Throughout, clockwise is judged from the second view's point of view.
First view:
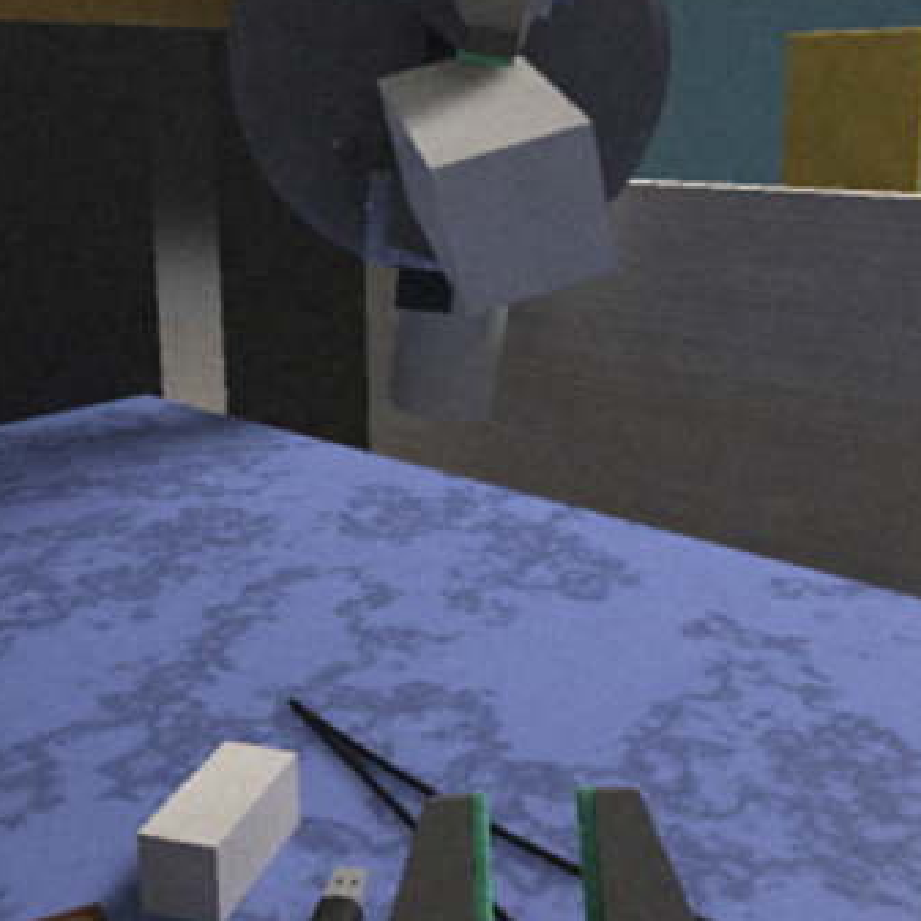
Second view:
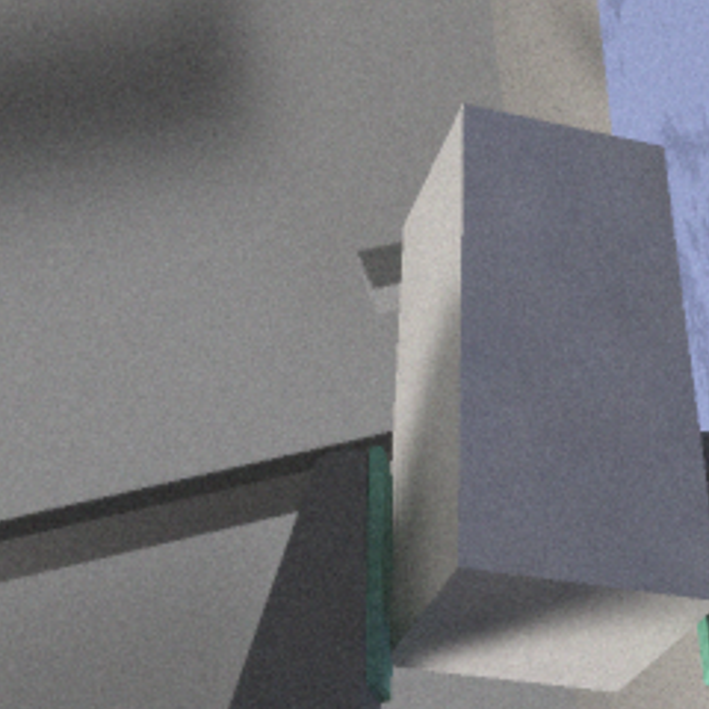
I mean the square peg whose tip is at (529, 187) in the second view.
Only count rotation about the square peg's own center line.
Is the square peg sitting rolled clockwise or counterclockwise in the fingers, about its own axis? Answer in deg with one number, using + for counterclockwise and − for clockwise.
-21
